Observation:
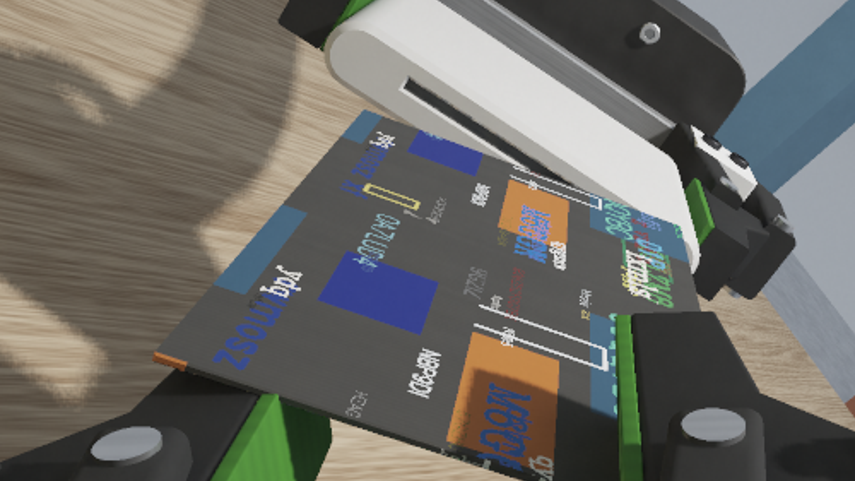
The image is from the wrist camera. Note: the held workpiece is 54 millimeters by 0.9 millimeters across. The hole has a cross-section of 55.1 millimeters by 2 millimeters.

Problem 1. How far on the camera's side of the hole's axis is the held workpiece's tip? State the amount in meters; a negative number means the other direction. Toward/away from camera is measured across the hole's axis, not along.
0.0026
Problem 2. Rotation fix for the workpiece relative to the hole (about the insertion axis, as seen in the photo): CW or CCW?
CW
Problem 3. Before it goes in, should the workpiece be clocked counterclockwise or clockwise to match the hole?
clockwise
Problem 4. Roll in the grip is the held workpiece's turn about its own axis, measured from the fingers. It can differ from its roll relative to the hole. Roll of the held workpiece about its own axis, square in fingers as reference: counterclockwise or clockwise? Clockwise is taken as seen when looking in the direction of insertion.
Clockwise
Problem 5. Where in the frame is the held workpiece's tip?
(525, 171)
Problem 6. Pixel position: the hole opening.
(545, 175)
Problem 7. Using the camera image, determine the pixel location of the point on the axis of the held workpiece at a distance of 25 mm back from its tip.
(514, 222)
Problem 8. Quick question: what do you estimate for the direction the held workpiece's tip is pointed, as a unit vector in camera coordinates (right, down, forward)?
[-0.02, -0.34, 0.94]
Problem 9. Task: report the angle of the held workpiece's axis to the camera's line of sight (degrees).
17
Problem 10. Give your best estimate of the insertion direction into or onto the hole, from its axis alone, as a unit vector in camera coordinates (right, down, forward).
[-0.02, -0.34, 0.94]
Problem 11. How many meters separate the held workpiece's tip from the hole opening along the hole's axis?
0.0083 m
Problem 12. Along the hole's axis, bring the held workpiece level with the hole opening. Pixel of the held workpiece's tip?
(527, 157)
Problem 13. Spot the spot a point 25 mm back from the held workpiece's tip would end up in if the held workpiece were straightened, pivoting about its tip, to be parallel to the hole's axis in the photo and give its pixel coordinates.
(514, 222)
